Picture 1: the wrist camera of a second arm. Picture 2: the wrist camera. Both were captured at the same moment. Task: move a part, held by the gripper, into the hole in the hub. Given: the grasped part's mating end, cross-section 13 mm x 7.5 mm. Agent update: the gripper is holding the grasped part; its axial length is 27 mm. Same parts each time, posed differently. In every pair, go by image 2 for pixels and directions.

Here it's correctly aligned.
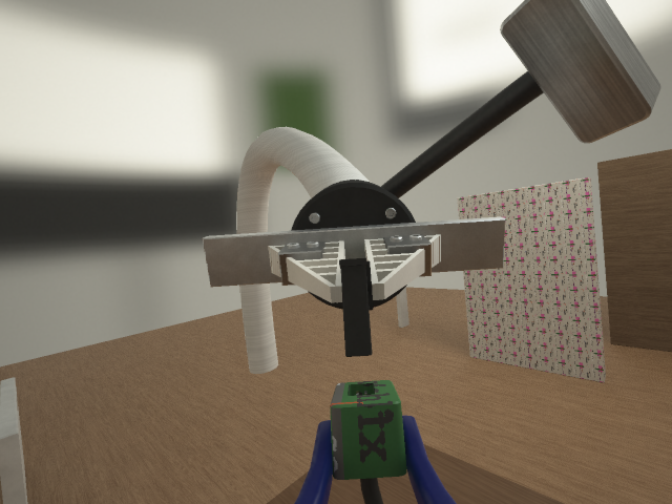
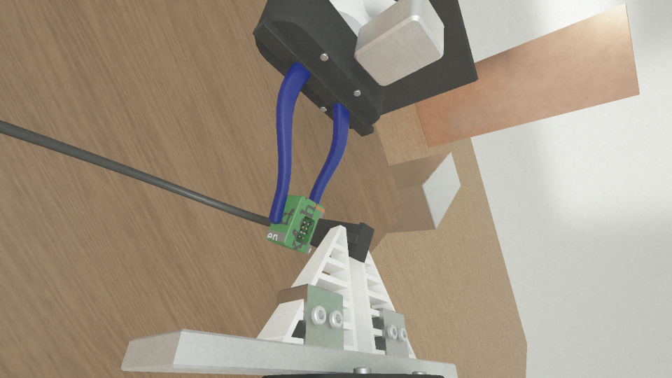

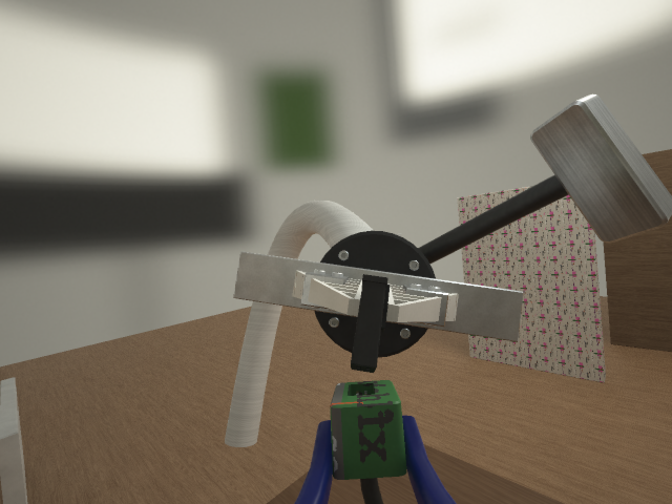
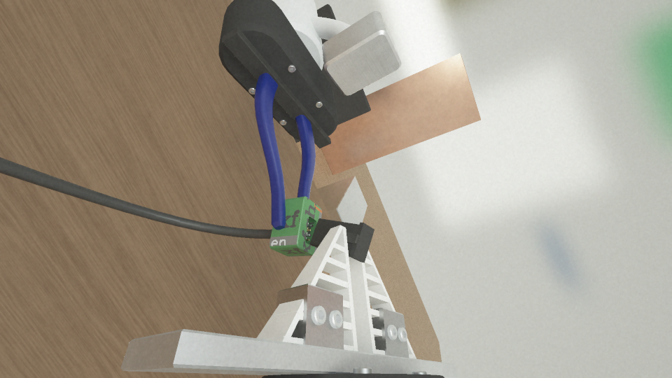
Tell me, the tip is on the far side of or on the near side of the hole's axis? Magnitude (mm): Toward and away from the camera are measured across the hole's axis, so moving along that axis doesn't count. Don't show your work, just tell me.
1.4 mm to the near side
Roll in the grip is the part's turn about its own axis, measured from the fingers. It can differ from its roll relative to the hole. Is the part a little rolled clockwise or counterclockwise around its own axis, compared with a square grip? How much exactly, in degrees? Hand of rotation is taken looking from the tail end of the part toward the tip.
0 degrees
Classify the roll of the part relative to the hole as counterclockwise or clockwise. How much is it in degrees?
0 degrees
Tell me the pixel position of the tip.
(319, 233)

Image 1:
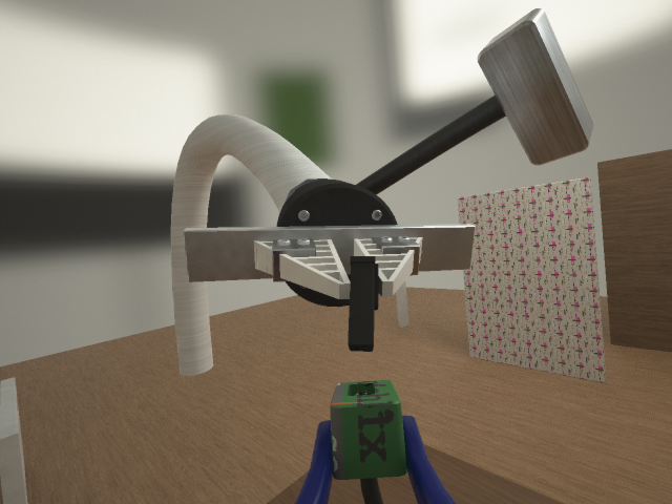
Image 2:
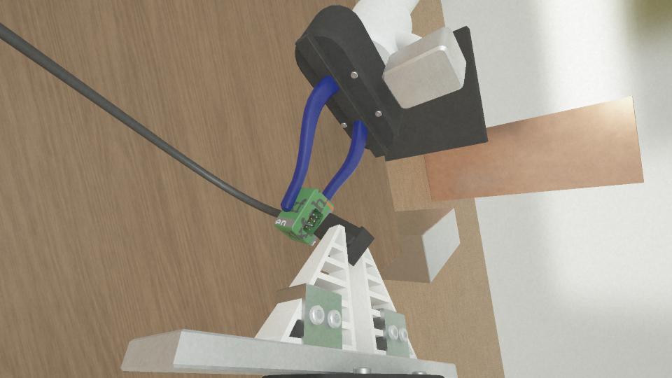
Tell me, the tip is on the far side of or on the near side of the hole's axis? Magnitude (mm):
1.2 mm to the near side
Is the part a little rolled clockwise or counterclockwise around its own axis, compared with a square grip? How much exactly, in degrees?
12 degrees clockwise
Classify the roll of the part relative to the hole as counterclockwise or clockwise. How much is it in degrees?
1 degree clockwise
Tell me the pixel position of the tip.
(326, 226)

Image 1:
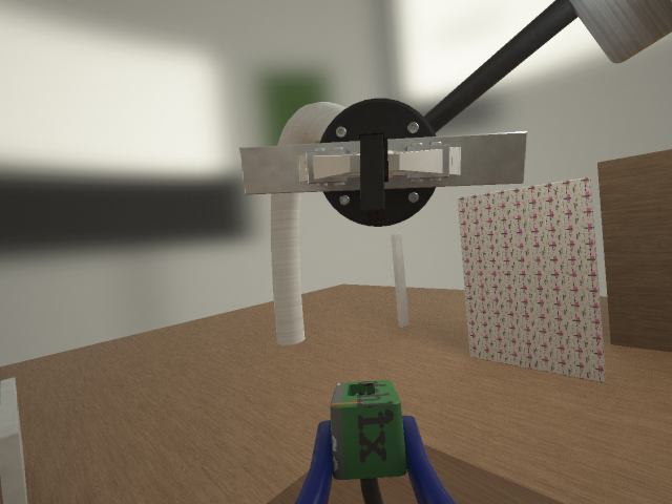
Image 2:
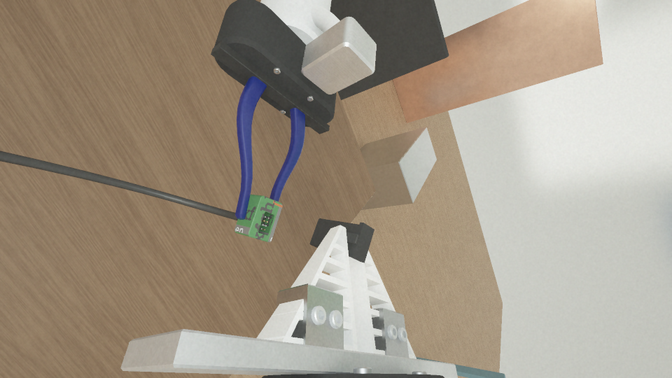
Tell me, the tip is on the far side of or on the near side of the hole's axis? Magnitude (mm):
7.5 mm to the near side
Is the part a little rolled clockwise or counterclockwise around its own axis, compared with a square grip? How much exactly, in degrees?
0 degrees
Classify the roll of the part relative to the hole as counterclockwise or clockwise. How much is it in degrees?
5 degrees clockwise
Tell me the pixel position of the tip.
(319, 233)

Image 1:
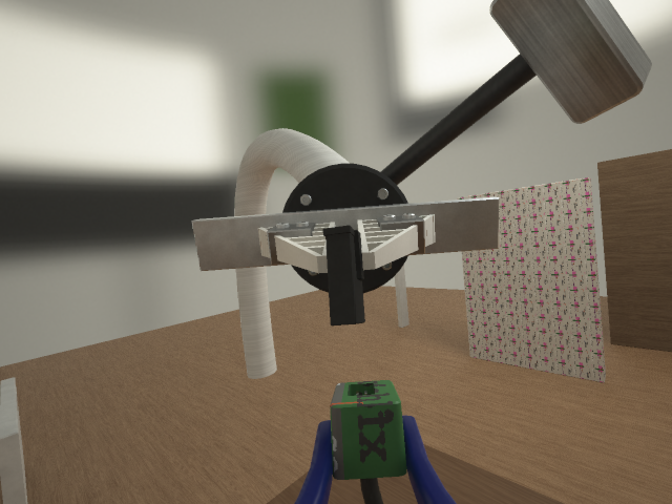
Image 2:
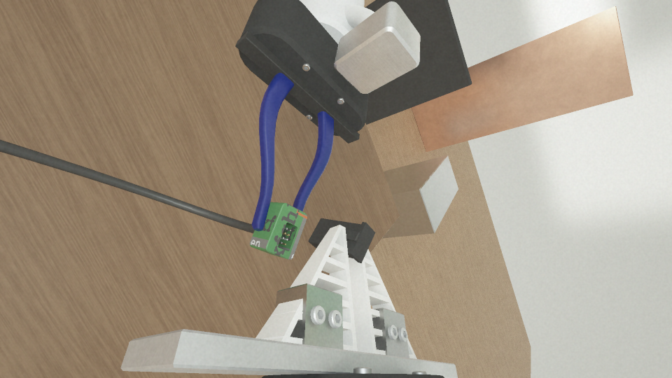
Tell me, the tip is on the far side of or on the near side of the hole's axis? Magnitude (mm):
3.2 mm to the far side
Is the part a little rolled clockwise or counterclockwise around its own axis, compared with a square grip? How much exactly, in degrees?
12 degrees clockwise
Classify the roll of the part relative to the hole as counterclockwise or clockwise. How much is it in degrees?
12 degrees clockwise
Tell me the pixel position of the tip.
(318, 233)

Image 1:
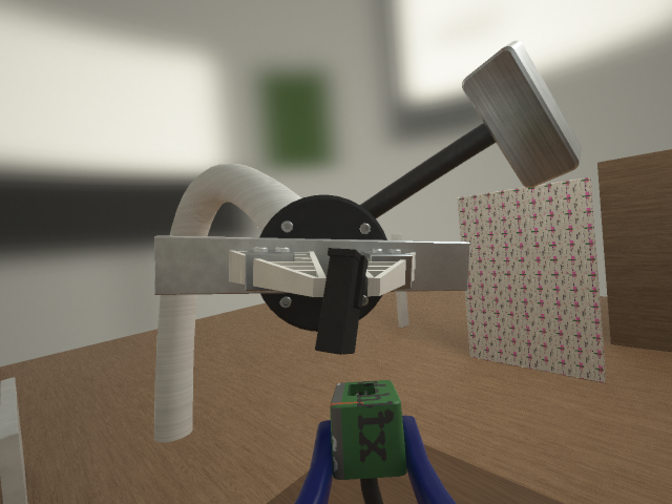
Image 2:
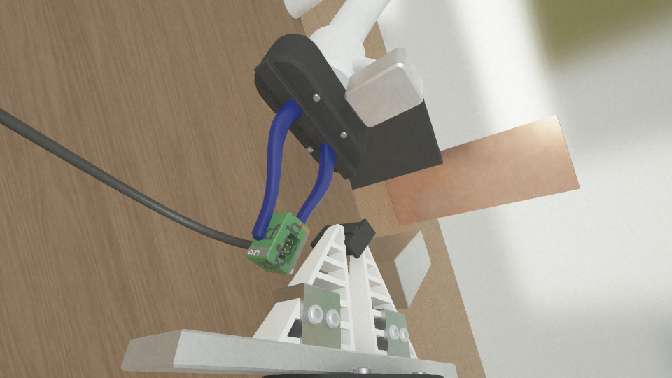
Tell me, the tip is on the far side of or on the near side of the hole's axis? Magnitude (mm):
9.5 mm to the far side
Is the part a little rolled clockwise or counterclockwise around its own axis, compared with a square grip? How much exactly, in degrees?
28 degrees clockwise
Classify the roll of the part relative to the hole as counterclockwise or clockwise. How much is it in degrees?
15 degrees clockwise
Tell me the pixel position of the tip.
(322, 240)
